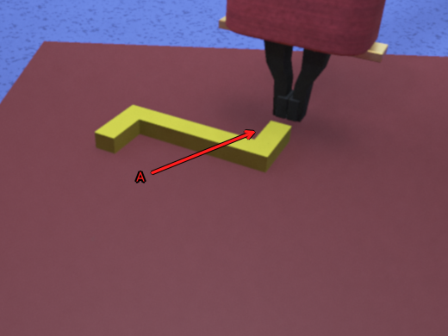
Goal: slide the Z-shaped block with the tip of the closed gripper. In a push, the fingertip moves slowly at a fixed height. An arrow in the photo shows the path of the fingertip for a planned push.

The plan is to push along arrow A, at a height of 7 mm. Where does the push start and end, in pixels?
From [152, 172] to [253, 132]

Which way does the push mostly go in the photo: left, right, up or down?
right

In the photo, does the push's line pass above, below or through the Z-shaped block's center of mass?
Below it

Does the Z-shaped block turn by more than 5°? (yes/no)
yes
